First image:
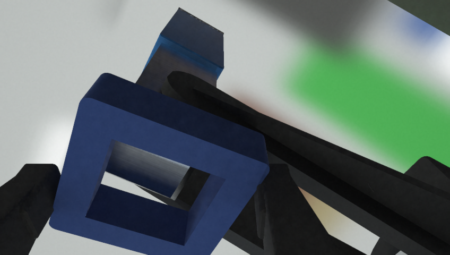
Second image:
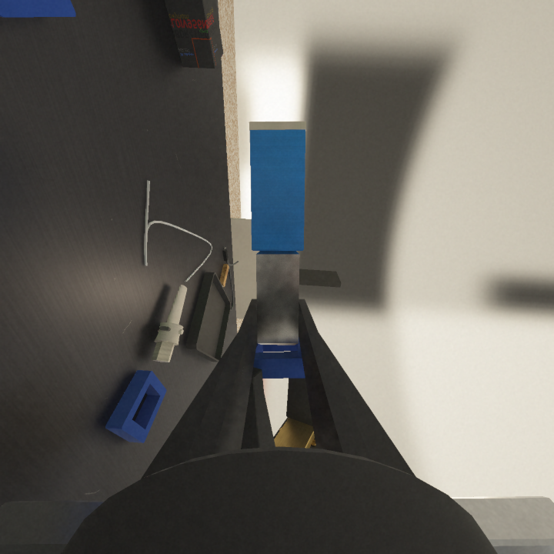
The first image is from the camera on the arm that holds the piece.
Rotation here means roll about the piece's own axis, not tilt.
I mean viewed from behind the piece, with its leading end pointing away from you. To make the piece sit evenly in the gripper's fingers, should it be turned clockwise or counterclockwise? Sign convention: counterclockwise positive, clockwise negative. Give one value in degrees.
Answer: 25
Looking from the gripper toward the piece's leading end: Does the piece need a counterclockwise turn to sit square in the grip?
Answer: yes
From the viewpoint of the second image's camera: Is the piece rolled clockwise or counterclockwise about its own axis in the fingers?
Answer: counterclockwise
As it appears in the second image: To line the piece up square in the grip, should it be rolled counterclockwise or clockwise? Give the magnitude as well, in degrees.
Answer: clockwise, 25 degrees
